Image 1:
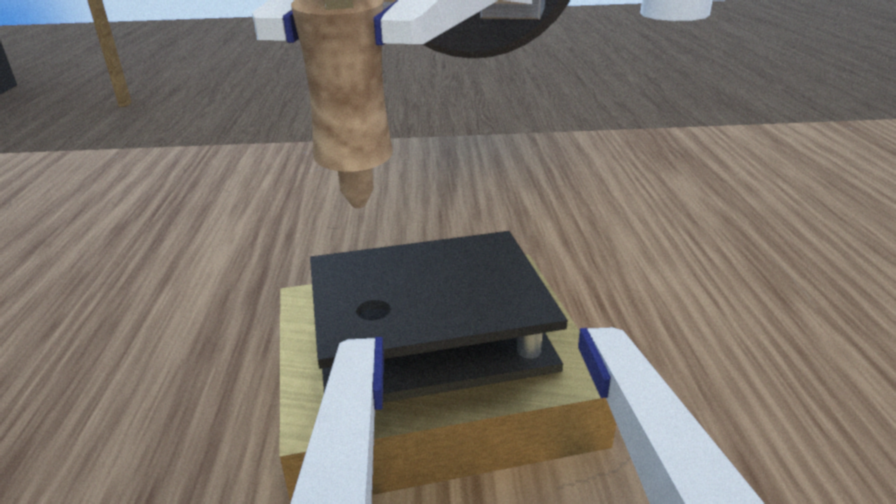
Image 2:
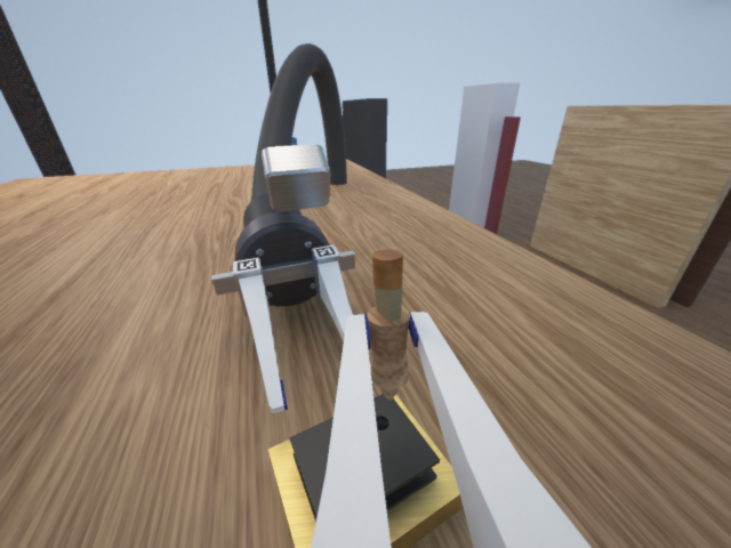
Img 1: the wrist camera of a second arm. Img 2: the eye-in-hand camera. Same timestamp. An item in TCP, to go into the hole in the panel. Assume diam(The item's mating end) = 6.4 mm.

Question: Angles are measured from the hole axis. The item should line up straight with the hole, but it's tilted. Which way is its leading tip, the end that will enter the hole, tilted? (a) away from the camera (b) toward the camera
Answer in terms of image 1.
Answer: a
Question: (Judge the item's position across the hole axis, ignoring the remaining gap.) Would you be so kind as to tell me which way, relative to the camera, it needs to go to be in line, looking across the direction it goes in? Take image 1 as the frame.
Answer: Toward the camera
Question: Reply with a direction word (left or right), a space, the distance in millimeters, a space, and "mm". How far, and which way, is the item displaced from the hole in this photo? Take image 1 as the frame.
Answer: left 0.8 mm
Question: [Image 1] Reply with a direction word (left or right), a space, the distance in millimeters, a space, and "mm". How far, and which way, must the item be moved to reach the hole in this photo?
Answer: right 0.8 mm
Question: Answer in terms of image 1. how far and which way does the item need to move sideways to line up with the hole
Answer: 0.8 mm right
